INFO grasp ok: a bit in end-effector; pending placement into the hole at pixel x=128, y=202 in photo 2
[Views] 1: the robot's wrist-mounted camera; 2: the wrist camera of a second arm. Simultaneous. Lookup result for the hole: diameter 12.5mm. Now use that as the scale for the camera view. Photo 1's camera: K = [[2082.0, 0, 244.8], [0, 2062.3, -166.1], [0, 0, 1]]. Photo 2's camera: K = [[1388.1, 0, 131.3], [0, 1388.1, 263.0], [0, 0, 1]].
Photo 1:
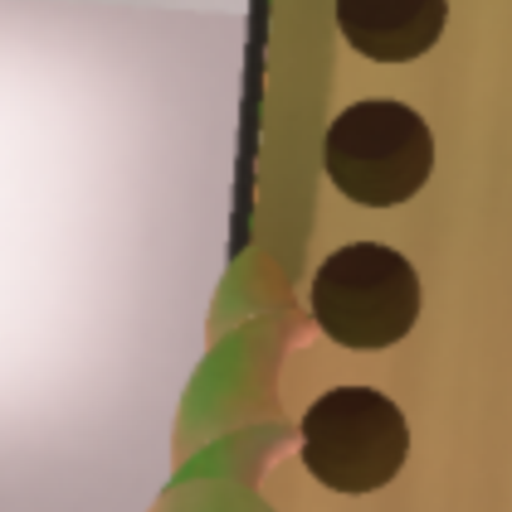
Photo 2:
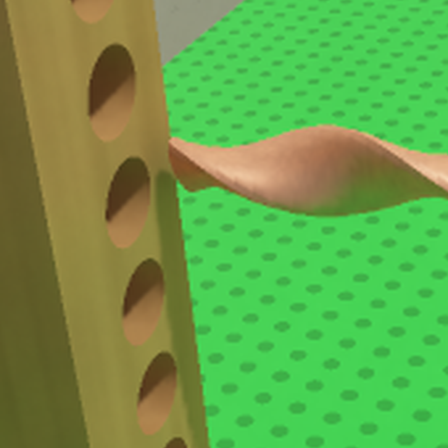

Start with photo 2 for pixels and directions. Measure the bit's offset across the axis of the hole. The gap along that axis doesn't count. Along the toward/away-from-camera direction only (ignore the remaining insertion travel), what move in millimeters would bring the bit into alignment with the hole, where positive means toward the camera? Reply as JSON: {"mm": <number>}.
{"mm": 9.0}
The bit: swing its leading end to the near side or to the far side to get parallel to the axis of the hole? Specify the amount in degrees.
1° to the far side
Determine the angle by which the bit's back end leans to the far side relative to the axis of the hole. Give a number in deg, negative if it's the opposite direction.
1
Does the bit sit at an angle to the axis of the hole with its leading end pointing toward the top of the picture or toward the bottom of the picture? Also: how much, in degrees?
5° down
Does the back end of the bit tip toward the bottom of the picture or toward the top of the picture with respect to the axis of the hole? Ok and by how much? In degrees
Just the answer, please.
5° up
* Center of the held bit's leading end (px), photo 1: [269, 295]
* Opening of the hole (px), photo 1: [366, 296]
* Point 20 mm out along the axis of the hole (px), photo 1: [374, 344]
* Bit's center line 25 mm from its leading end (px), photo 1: [251, 374]
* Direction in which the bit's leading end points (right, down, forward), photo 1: [0.08, -0.09, 0.99]
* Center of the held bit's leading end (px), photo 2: [184, 165]
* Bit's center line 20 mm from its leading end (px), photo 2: [321, 171]
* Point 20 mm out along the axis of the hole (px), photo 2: [266, 224]
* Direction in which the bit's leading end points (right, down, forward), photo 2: [-0.89, -0.07, 0.45]
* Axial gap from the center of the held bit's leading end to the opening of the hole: 2.9 mm
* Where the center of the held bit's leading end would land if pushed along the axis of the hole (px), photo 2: [165, 162]
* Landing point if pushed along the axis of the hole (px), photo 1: [269, 288]
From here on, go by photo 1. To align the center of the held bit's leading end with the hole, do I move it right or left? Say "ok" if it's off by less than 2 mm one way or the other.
Right
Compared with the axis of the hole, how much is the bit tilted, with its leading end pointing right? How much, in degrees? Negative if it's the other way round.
4
